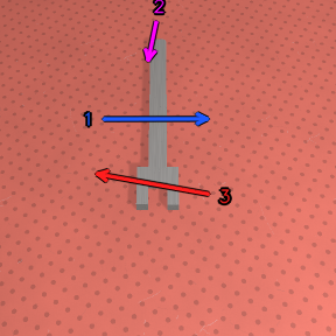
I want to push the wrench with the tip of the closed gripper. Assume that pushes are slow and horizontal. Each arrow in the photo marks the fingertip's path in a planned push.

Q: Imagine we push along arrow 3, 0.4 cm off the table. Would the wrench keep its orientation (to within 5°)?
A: No
